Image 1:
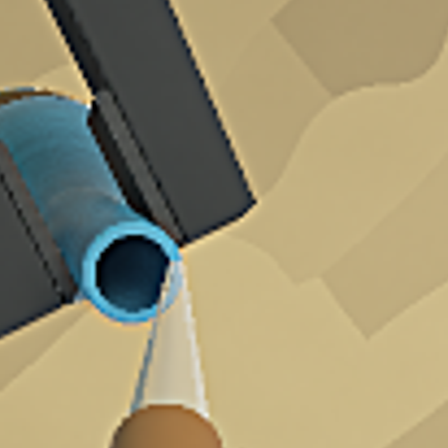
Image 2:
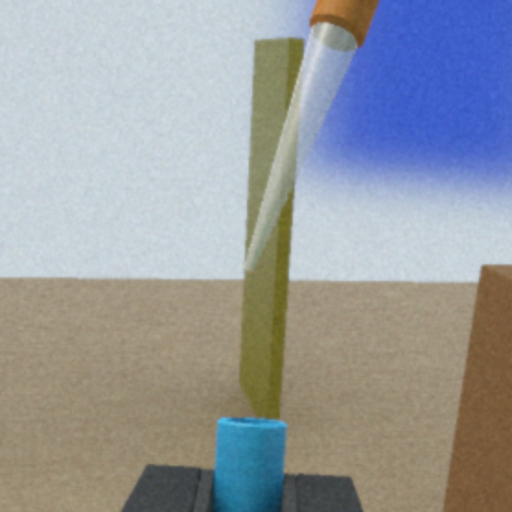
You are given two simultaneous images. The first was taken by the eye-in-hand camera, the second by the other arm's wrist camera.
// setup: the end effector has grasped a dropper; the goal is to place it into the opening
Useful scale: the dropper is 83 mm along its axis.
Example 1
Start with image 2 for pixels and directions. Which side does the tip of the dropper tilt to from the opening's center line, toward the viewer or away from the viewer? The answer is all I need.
toward

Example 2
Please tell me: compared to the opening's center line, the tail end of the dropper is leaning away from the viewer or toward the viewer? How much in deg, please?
7.9° away

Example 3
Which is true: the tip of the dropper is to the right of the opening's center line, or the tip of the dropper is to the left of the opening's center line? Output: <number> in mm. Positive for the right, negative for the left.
-2.1

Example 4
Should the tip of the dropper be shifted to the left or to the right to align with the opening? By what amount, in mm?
2.1 mm right

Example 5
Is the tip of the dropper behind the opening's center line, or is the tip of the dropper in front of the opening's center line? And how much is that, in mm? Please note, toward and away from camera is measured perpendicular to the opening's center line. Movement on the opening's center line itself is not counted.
3.5 mm in front

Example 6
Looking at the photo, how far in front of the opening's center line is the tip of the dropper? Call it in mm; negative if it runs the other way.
3.5

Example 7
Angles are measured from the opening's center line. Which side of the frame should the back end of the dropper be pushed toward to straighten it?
Left

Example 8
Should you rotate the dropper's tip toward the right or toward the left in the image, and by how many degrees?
Toward the right, 16.8°

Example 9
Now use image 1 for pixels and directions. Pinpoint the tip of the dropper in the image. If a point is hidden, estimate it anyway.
(176,267)

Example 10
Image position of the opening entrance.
(133,273)

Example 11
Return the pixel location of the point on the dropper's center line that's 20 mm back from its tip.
(172,348)

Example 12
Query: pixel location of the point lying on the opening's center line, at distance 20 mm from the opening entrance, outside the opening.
(165,300)

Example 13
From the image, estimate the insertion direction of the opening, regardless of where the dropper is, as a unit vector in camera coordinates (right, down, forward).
[-0.19, -0.22, 0.96]

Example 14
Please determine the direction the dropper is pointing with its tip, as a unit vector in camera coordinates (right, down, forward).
[0.01, -0.46, 0.89]

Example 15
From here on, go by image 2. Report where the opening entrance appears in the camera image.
(252,421)

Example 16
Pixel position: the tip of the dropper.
(248,271)

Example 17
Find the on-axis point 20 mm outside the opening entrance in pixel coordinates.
(259,300)

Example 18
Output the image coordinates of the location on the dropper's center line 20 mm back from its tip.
(291,155)

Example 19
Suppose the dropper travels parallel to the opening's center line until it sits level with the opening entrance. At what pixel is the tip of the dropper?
(239,422)

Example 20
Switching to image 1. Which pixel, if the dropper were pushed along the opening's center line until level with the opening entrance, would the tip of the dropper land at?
(136,238)
